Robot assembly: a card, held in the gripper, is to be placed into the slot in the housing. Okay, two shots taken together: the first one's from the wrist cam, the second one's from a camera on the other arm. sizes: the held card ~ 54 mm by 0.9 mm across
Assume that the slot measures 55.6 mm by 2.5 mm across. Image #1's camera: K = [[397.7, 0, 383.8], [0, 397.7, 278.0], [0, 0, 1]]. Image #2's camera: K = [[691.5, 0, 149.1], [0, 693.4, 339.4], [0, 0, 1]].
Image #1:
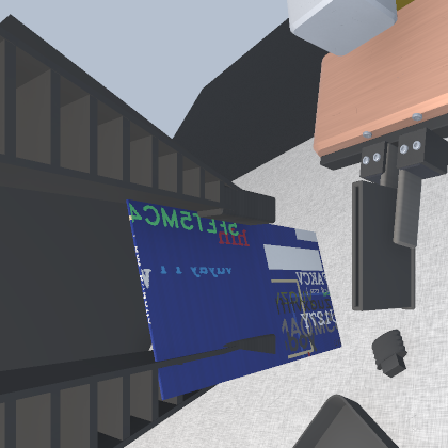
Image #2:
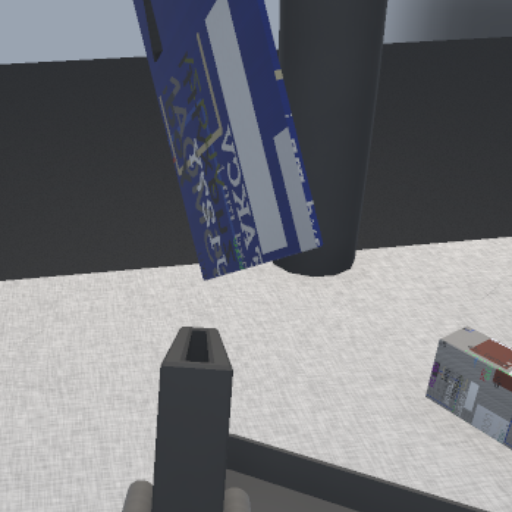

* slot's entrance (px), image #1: (356, 246)
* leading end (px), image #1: (327, 288)
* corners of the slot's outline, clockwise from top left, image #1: (354, 186), (358, 185), (358, 306), (354, 306)
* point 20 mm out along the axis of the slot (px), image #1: (322, 243)
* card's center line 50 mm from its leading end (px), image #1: (246, 292)
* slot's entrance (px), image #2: (198, 339)
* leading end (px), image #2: (249, 267)
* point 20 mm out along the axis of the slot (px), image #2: (208, 191)
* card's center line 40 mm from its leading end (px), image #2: (189, 24)
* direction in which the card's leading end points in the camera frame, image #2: [0.25, 0.97, 0.05]
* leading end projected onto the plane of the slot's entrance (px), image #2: (244, 333)
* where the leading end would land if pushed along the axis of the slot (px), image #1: (345, 288)
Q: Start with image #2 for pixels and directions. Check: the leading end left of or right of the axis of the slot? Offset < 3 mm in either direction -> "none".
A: right
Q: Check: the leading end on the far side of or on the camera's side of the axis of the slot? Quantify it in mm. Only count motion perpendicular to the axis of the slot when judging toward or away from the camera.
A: far side, 20 mm
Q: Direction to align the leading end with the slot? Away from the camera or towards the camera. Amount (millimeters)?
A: towards, 20 mm
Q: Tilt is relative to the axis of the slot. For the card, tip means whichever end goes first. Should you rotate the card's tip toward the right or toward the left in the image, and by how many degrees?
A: Toward the left, 18°
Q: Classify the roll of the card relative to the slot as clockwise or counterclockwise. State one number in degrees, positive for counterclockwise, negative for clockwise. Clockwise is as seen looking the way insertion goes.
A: +16
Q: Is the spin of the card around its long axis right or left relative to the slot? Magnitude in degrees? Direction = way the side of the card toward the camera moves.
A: right, 16°
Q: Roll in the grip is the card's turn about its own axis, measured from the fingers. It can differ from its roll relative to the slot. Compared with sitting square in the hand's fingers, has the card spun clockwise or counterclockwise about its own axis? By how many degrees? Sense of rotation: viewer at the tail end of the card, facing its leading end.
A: counterclockwise, 16°
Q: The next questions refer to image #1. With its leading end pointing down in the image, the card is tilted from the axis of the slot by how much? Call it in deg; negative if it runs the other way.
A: +1
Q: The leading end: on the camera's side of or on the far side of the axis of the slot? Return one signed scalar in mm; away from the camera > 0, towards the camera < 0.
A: +7
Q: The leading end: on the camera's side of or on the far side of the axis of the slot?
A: far side
